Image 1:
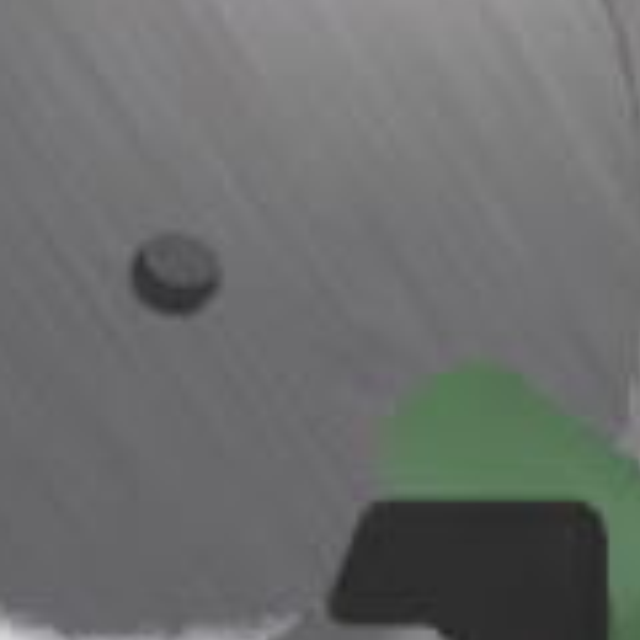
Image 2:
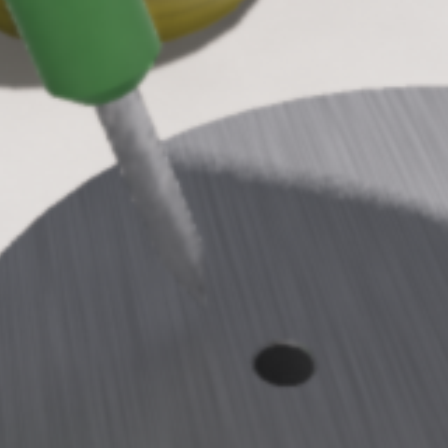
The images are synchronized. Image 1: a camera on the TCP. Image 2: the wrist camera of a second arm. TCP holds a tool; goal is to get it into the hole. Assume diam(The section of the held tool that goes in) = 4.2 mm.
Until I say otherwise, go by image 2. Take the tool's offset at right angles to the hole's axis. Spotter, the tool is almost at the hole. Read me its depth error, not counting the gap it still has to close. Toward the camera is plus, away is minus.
-5 mm
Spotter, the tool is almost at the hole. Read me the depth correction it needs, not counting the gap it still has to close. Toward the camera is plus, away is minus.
+5 mm
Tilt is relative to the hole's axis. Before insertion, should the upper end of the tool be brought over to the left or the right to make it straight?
right
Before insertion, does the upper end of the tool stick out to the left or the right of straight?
left
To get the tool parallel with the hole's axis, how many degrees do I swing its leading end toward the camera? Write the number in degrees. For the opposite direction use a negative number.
-7
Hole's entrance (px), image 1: (174, 277)
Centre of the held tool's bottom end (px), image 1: (311, 322)
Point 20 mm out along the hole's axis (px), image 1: (138, 377)
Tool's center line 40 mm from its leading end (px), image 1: (575, 546)
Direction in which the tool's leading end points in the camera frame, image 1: [-0.53, -0.19, 0.83]
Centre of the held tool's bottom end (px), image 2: (203, 305)
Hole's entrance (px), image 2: (284, 362)
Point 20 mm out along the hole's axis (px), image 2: (293, 186)
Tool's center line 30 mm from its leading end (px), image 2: (84, 21)
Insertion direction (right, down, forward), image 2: [0.03, 0.79, 0.62]
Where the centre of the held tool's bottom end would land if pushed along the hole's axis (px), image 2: (203, 318)
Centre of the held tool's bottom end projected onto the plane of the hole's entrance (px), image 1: (312, 315)
